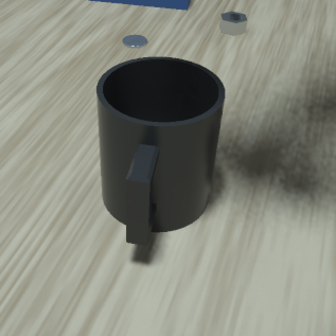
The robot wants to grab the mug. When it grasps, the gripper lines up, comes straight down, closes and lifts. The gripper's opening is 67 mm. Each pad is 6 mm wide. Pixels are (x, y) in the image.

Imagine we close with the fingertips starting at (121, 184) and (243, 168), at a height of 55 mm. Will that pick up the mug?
Yes
